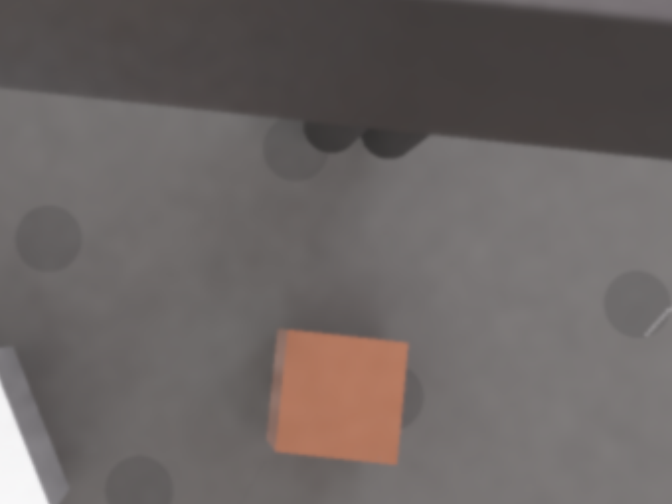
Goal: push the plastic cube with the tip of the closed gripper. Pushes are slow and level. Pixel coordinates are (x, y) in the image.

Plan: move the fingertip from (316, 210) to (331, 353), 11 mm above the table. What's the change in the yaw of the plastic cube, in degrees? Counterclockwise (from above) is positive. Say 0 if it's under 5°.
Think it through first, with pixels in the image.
In the image, it goes mostly down.
The center of mass is at (334, 393).
The push's line passes through the center of mass.
Pushing down, through the center of mass, slides it with almost no turn.
Answer: 0
